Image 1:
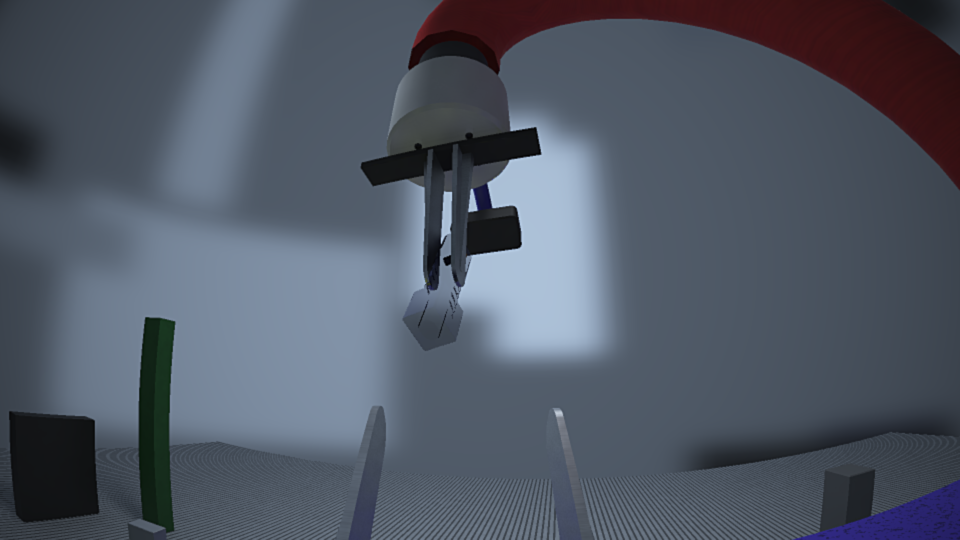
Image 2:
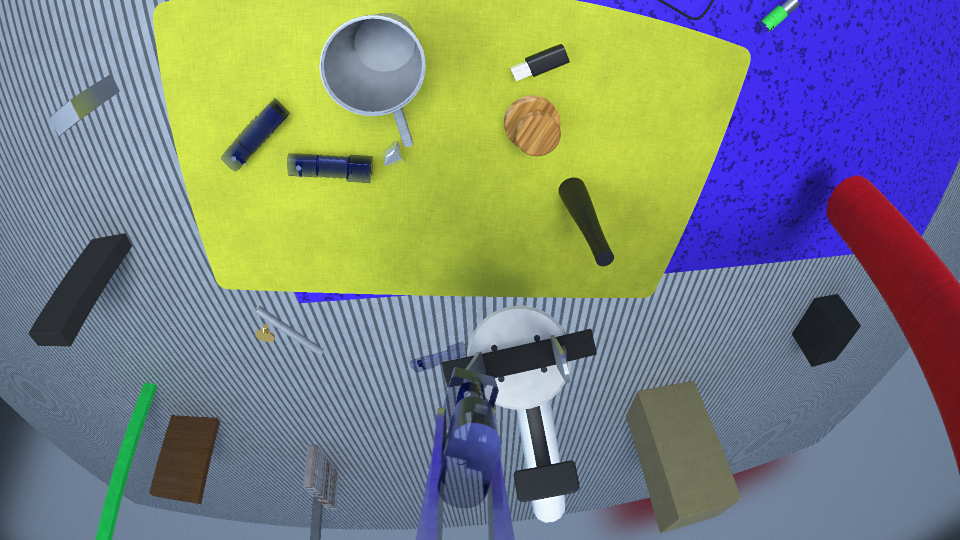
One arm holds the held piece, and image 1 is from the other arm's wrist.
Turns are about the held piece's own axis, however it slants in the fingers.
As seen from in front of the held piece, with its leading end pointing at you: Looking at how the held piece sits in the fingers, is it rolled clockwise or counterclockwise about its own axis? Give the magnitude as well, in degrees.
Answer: 15° counterclockwise
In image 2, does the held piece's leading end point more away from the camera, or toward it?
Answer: Away
